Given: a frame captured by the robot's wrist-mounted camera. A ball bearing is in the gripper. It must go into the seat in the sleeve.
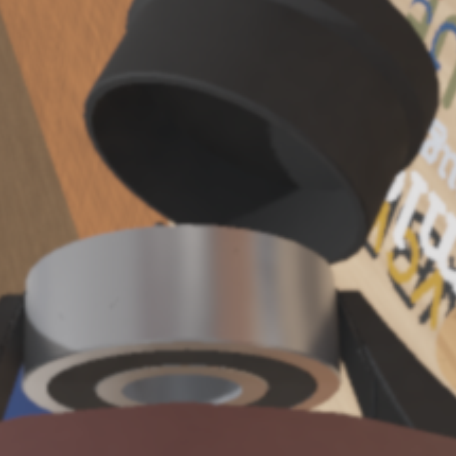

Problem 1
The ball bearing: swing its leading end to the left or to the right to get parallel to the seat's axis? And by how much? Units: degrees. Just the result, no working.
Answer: Right, 26.3°

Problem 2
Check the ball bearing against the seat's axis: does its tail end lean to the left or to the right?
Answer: Right

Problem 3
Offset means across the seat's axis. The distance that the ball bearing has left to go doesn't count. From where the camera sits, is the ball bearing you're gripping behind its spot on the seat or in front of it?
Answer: In front

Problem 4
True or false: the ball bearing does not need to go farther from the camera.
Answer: False

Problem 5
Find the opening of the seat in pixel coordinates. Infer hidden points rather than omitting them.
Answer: [220, 180]

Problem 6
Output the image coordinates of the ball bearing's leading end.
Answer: [180, 289]

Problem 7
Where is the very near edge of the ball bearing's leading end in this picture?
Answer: [210, 226]

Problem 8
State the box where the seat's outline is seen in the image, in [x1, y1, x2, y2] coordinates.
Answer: [91, 83, 357, 263]

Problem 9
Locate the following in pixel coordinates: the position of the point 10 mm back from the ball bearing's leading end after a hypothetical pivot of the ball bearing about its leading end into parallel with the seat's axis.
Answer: [145, 356]

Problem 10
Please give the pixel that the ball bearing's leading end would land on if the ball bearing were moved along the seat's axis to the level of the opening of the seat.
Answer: [237, 180]
